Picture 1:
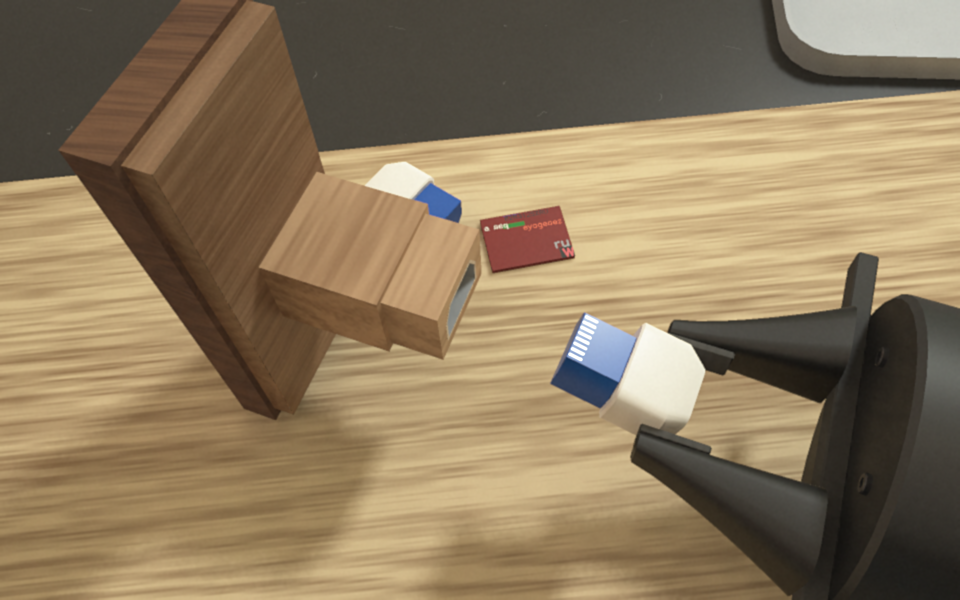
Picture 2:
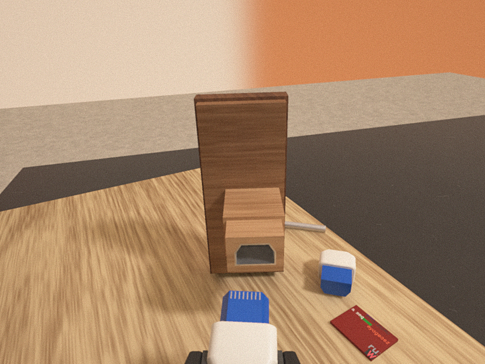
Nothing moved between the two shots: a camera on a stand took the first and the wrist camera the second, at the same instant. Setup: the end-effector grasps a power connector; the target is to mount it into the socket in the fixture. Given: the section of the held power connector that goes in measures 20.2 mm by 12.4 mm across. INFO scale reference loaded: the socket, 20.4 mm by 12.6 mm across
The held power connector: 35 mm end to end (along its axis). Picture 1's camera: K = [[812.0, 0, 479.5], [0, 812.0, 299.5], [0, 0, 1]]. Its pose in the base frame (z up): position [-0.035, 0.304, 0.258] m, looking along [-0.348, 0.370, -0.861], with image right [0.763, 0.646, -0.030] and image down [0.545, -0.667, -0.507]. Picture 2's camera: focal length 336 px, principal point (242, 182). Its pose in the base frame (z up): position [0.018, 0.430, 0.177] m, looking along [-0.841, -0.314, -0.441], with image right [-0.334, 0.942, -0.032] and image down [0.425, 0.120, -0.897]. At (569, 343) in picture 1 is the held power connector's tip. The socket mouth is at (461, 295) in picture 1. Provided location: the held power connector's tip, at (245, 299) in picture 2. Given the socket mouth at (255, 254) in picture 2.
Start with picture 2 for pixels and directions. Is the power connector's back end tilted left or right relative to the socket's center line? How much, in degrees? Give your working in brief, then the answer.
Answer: Tip at (245, 299)
20 mm back along its center line: (243, 344)
If it were straight, that would be at (246, 338)
The difference has a component of 3.3 px left
At about 2.56 px/mm, that's 3.3 / 2.56 = 1.3 mm
Its back end leans asin(1.3 / 20) = 4° that way, so its tip points right
Final answer: Left, 4 degrees
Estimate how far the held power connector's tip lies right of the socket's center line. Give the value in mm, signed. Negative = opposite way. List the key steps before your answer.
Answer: Tip at (245, 299), socket at (255, 254)
Gap along the axis ≈ 33.0 mm
Pushed straight in, it lands at (245, 252)
Its miss has a component of 9.9 px left
Scale that way ≈ 1.89 px/mm
Offset = 9.9 / 1.89 = 5.2 mm
Final answer: -5.2
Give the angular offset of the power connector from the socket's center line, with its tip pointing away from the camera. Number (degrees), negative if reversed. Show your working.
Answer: Tip at (245, 299)
20 mm back along its center line: (243, 344)
If it were straight, that would be at (246, 338)
The difference has a component of 7.3 px away from the camera
At about 1.76 px/mm, that's 7.3 / 1.76 = 4.1 mm
Its back end leans asin(4.1 / 20) = 12° that way, so its tip points toward the camera
Final answer: -12
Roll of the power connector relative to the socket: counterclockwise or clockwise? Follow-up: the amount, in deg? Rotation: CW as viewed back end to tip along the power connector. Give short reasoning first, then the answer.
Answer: Across its tip, its midline runs from (222, 298) to (268, 300)
Matched to the socket, that would run from (222, 298) to (268, 299)
So it's rolled about 2° clockwise
Final answer: Clockwise, 2 degrees
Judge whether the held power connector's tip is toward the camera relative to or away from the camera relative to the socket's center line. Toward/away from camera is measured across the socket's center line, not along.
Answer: Toward
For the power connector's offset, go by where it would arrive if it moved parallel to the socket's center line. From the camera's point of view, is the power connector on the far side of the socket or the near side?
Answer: The near side
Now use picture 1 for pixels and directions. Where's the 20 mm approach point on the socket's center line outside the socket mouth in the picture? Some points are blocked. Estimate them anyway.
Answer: (529, 316)
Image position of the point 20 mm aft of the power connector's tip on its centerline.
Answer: (637, 377)
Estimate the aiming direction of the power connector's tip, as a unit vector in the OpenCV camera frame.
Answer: [-0.90, -0.44, 0.05]
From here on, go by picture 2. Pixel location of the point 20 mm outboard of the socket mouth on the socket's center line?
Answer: (256, 281)
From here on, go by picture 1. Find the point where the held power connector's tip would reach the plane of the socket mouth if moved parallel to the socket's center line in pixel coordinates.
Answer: (453, 307)
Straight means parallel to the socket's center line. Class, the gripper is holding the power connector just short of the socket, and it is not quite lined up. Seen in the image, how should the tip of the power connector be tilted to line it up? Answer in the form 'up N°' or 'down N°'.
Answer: down 9°
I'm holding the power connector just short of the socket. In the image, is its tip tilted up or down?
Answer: Up
